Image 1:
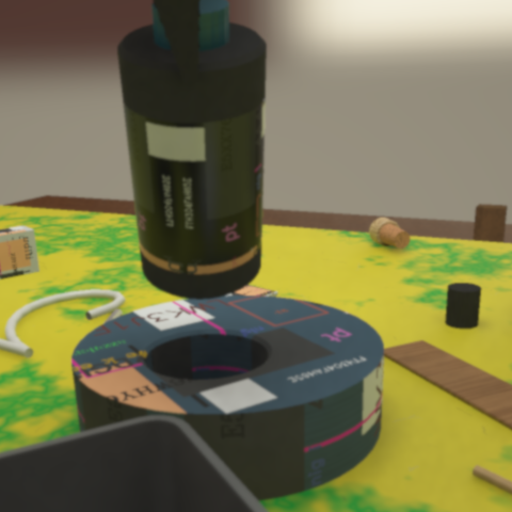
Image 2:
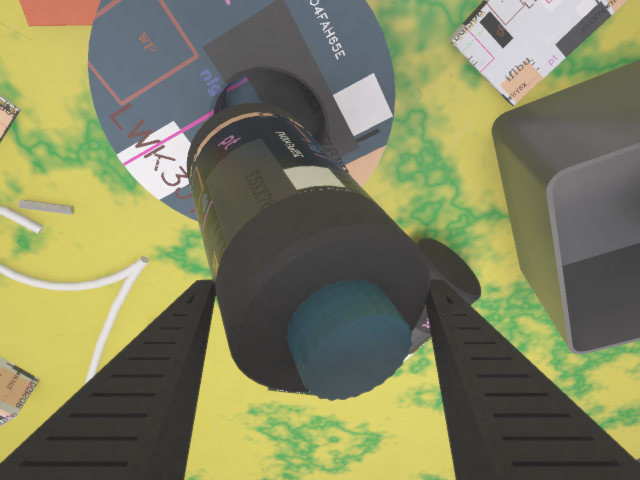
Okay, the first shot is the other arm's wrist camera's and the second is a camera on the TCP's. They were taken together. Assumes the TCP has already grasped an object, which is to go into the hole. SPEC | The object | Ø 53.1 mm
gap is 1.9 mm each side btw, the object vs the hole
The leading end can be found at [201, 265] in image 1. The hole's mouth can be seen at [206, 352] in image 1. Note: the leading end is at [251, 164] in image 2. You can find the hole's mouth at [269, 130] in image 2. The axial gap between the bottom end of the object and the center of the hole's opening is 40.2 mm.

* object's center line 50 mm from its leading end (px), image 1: [197, 163]
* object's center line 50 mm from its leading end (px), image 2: [284, 224]
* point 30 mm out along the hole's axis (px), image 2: [262, 154]
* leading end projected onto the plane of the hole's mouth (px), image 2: [262, 130]
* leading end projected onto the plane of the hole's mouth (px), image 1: [206, 349]
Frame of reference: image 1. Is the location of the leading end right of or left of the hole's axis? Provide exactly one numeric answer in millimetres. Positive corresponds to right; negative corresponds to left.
0
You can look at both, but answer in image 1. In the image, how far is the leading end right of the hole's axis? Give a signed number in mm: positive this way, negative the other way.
0
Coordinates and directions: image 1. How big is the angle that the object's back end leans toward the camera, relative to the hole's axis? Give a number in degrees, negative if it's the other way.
20
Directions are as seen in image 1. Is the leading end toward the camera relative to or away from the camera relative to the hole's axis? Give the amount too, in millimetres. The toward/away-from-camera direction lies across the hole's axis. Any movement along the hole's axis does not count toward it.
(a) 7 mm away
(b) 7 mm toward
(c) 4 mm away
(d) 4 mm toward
c
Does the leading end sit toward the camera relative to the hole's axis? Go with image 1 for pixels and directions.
no
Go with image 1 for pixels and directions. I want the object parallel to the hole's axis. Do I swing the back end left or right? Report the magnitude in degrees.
0 degrees
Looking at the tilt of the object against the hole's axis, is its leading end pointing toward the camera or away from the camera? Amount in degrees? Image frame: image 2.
away, 8 degrees
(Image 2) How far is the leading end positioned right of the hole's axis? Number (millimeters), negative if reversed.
-3
